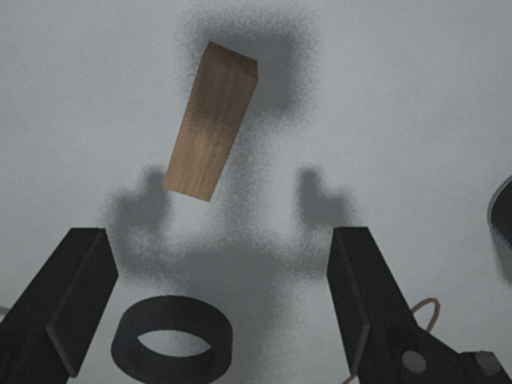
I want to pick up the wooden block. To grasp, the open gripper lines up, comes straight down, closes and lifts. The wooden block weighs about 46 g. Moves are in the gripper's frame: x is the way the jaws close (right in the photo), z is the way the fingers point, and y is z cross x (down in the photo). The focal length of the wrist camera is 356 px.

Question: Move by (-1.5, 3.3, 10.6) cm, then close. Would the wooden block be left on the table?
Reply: No.
